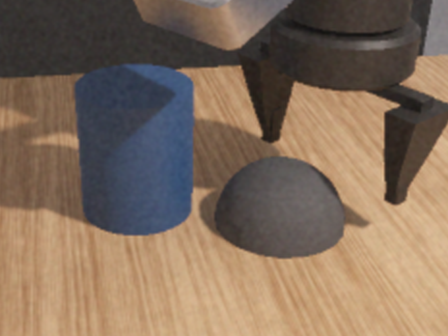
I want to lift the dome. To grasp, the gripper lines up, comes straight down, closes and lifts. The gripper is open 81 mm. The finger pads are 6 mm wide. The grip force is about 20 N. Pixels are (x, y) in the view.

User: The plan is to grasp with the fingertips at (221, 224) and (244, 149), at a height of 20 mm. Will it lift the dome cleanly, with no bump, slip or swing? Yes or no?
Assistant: No
